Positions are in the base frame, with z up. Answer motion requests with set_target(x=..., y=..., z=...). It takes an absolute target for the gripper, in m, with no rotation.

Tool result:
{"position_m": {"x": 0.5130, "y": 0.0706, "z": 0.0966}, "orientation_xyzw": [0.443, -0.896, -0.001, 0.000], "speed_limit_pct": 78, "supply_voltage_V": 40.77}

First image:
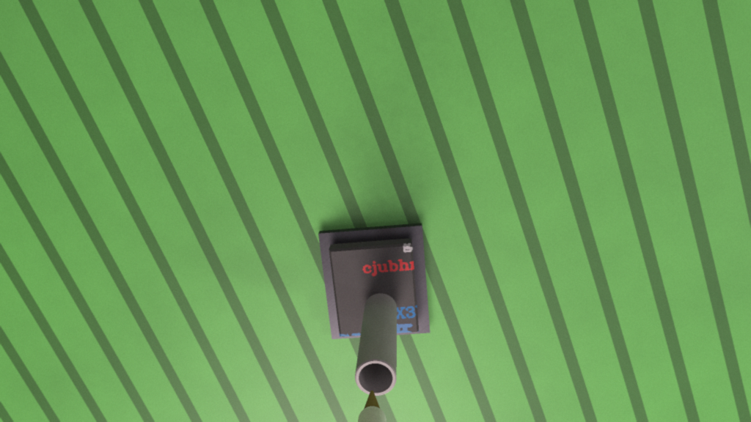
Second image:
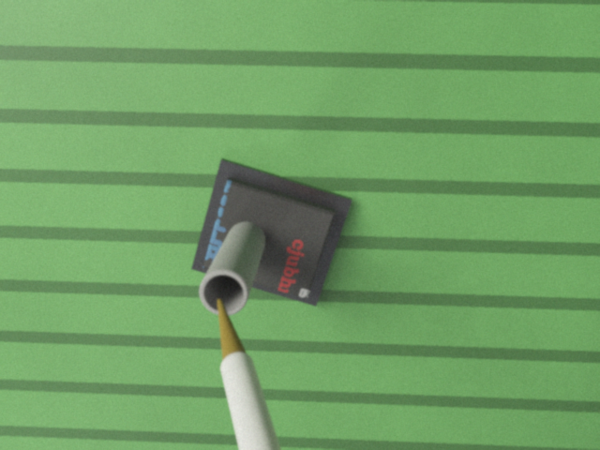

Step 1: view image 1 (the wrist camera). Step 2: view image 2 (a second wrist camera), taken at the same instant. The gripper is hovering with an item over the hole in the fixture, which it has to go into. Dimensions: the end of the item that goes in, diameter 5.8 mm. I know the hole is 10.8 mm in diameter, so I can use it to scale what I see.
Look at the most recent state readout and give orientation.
[0.443, -0.896, -0.001, 0.000]

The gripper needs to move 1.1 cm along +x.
set_target(x=0.5240, y=0.0706, z=0.0966)

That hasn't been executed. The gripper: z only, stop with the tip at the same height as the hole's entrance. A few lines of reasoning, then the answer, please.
Now at {"x": 0.5130, "y": 0.0706, "z": 0.0966}
Move by {"x": 0.0000, "y": 0.0000, "z": -0.0070}
x: 0.5130 + 0.0000 = 0.5130
y: 0.0706 + 0.0000 = 0.0706
z: 0.0966 - 0.0070 = 0.0896
Final answer: set_target(x=0.5130, y=0.0706, z=0.0896)
